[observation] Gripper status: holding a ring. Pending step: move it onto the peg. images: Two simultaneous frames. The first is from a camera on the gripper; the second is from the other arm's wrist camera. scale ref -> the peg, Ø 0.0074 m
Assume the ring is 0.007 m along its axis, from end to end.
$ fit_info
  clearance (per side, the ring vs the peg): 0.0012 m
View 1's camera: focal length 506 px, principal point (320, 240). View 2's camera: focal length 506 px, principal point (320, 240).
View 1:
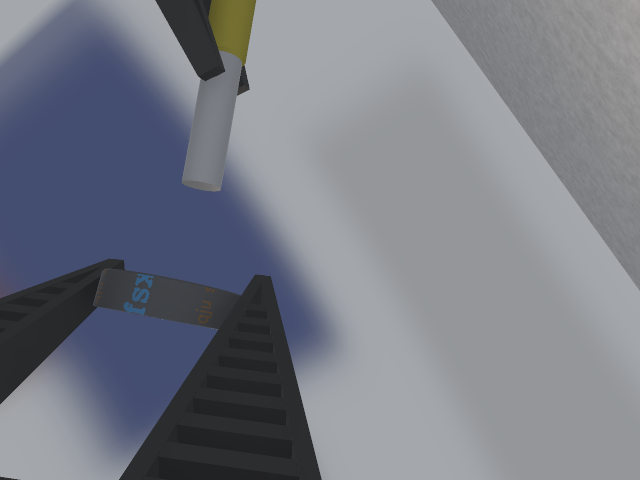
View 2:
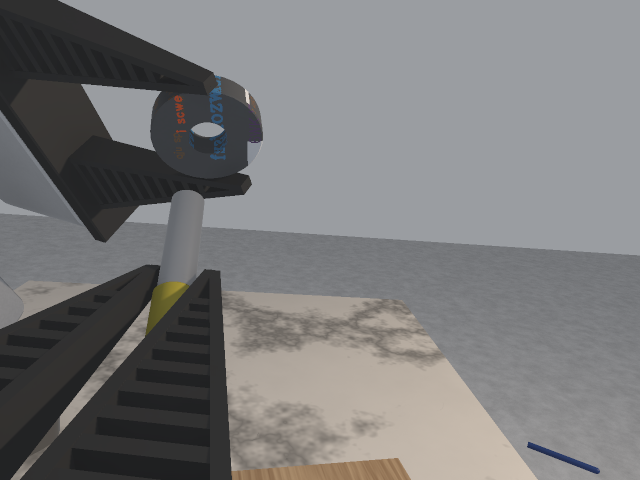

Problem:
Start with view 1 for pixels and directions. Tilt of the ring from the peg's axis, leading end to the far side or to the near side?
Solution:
far side

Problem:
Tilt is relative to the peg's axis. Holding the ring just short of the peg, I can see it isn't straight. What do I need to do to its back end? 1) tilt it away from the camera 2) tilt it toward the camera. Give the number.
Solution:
1

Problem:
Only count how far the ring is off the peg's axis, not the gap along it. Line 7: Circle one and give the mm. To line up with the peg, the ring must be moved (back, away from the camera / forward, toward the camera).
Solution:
Forward, toward the camera, 5 mm

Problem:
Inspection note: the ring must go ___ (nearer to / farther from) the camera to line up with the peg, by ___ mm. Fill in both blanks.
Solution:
Nearer to, 5 mm

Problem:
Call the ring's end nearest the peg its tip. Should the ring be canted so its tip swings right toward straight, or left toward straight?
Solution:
Left

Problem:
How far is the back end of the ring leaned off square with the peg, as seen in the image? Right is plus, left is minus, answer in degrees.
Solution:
-3°
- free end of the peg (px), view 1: (201, 186)
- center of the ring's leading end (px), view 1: (178, 285)
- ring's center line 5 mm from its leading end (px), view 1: (172, 310)
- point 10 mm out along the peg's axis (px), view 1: (192, 237)
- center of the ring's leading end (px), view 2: (208, 138)
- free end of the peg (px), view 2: (188, 201)
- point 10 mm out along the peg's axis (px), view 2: (192, 172)
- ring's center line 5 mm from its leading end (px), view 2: (207, 126)
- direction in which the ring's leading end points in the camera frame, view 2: [0.15, 0.76, -0.63]
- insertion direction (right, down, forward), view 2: [0.07, 0.75, -0.66]
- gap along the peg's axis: 0.019 m
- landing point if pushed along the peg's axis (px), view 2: (202, 190)
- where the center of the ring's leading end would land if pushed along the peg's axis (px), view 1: (195, 189)
